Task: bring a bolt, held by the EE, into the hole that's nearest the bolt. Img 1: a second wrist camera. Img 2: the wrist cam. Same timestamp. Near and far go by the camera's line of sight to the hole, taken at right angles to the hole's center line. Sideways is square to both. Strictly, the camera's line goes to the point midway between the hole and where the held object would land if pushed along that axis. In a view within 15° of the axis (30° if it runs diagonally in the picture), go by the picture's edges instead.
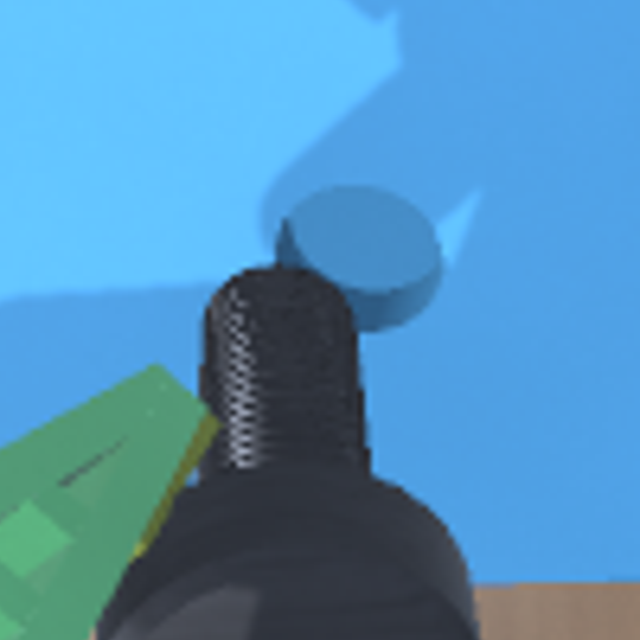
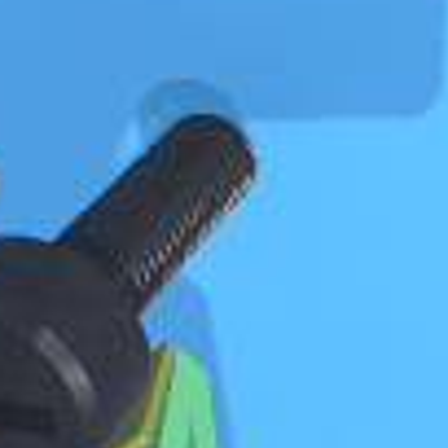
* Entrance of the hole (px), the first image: (360, 259)
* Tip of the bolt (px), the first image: (279, 327)
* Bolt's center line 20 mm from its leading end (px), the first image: (285, 465)
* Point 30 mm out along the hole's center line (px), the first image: (306, 453)
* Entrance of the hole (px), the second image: (190, 127)
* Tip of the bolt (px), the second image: (212, 156)
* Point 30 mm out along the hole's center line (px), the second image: (108, 262)
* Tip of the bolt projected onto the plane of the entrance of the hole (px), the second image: (231, 120)
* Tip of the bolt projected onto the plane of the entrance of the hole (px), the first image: (296, 274)
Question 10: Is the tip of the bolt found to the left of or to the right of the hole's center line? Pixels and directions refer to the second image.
Right
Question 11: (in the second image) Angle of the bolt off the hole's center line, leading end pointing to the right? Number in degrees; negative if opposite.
8
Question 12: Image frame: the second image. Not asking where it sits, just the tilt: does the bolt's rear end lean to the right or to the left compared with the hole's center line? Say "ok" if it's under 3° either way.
Left
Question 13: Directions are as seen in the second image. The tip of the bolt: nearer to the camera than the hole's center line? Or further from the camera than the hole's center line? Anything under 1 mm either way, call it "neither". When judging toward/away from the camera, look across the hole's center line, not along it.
Nearer
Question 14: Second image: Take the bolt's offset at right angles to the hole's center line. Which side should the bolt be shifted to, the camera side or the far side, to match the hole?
The far side, 3.1 mm.
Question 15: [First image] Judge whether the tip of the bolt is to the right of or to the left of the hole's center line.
Left
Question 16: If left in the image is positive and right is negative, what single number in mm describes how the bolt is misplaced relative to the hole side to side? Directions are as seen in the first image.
+3.8 mm
